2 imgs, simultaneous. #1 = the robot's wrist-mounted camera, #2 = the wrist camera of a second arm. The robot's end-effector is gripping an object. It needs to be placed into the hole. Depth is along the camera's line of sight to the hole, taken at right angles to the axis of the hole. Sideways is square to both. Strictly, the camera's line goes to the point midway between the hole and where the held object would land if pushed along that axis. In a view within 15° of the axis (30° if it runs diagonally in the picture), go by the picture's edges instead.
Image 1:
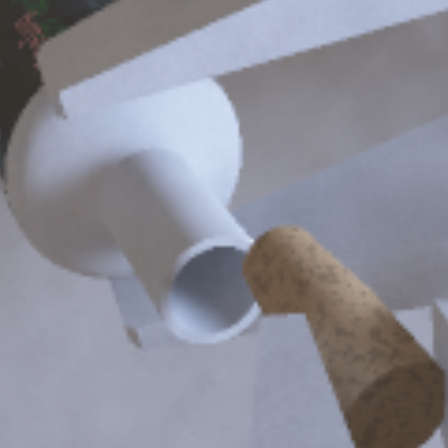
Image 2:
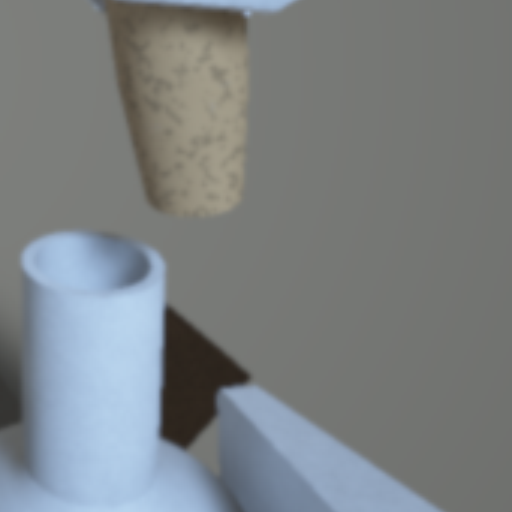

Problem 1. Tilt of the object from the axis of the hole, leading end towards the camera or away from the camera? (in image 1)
towards
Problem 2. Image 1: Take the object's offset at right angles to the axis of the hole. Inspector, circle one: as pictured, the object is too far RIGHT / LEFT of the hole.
Right
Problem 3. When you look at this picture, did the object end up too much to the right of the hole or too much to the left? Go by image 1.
right
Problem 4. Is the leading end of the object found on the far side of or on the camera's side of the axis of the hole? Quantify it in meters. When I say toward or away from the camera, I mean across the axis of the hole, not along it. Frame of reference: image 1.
0.007 m to the camera's side
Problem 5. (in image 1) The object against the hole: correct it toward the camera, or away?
away
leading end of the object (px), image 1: [277, 258]
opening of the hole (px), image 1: [215, 290]
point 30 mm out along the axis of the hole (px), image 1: [317, 434]
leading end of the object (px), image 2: [193, 195]
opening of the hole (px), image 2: [92, 261]
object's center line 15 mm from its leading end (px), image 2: [180, 66]
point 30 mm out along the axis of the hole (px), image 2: [95, 17]
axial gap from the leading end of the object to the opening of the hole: 0.011 m
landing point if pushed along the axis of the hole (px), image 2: [189, 285]
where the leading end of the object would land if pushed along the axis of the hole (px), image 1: [242, 216]
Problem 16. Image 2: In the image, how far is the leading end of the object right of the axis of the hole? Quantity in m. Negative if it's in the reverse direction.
0.011
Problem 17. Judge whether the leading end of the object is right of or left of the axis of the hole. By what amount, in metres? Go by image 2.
0.011 m right
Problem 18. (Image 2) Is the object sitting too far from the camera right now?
No
